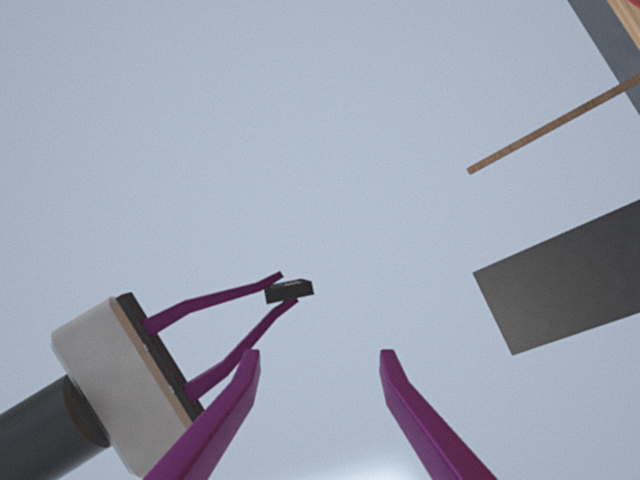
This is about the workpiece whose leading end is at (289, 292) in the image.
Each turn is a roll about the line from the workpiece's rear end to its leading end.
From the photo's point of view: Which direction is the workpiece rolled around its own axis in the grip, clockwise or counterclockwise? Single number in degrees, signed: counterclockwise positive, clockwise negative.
-21
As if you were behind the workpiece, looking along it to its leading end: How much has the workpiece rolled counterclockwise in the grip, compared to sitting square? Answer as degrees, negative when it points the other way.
21
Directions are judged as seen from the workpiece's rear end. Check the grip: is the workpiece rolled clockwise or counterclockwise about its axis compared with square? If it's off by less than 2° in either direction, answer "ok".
counterclockwise
